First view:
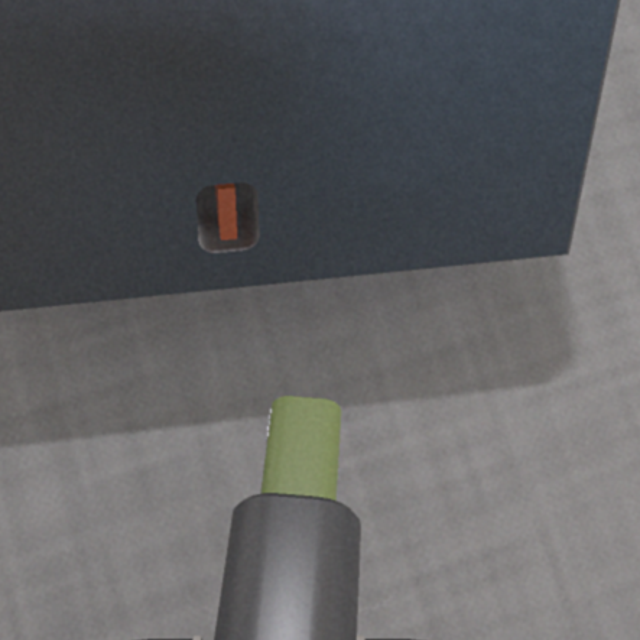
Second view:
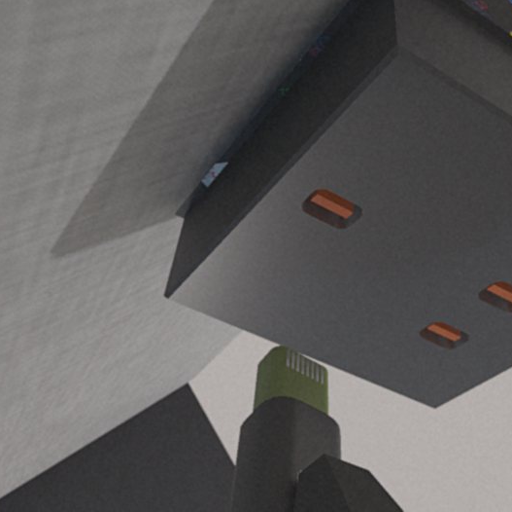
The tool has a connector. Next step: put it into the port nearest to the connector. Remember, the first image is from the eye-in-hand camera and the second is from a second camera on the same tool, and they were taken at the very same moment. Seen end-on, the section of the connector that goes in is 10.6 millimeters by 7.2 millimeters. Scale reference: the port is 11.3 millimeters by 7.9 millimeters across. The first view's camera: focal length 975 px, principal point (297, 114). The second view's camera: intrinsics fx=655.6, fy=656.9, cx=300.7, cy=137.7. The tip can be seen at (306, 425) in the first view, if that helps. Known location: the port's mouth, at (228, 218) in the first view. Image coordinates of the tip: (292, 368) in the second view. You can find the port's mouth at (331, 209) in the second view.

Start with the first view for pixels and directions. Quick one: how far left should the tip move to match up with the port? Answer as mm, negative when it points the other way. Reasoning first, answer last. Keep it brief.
Tip at (306, 425), port at (228, 218)
Gap along the axis ≈ 31.7 mm
Pushed straight in, it lands at (270, 229)
Its miss has a component of 39.9 px right
Scale that way ≈ 7.7 px/mm
Offset = 39.9 / 7.7 = 5.2 mm
Answer: 5.2
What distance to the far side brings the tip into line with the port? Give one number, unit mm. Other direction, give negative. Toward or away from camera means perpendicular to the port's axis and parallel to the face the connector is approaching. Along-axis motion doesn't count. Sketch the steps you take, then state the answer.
The first view: tip at (306, 425), port at (228, 218)
The second view: tip at (292, 368), port at (331, 209)
Let g be the gap along the axis, d the offset away from the first view's camera, and s the offset to the right in the first view
s ≈ 5.2 mm
In the first view it looks 22.4 mm out along the axis: 0.64 g + 0.77 d - 0.02 s = 22.4
In the second view it looks 25.5 mm out along the axis: 0.74 g - 0.32 d + 0.59 s = 25.5
Solving: g = 31.6 mm, d = 3.0 mm
Answer: -3.0
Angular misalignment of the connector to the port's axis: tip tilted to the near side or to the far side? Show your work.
If it were straight, the connector would be seen about 52° from end-on
It's seen about 57° from end-on
Its back end leans 57 - 52 = 5° to the far side, so its tip points to the near side
Answer: near side
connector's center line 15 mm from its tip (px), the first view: (293, 568)
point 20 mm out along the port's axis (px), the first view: (243, 331)
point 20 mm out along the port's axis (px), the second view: (328, 297)
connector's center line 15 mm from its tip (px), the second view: (288, 452)
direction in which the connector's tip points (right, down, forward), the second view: [0.03, -0.46, 0.89]
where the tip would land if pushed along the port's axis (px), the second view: (305, 219)
